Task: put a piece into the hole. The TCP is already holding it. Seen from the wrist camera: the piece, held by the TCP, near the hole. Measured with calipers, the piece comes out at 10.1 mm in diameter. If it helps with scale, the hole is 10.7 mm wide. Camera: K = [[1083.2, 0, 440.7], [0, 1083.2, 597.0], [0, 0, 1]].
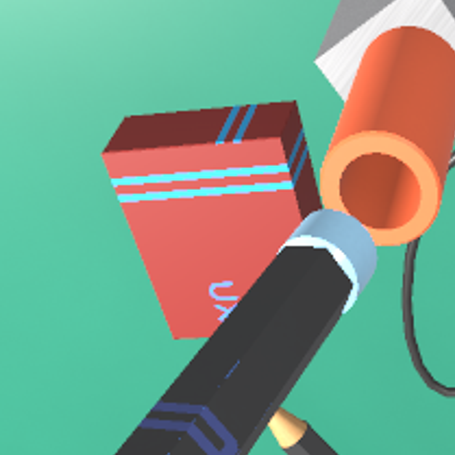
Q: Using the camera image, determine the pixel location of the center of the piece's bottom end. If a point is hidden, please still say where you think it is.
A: (339, 246)

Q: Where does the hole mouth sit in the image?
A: (380, 192)

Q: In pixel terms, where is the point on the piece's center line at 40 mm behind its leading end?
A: (192, 444)

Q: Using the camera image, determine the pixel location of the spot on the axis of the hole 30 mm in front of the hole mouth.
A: (339, 332)

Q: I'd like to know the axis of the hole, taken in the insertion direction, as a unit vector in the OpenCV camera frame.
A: [0.11, -0.76, 0.64]

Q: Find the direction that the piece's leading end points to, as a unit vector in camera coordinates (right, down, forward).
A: [0.29, -0.69, 0.67]

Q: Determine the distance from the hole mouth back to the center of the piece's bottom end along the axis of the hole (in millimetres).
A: 14.6 mm

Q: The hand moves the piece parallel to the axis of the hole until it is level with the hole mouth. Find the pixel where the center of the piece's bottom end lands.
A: (359, 183)

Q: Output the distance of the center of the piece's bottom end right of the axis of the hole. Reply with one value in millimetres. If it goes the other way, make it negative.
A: -2.8

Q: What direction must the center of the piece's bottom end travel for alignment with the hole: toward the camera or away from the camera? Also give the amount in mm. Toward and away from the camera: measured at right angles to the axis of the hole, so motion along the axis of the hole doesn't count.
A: away, 0.2 mm
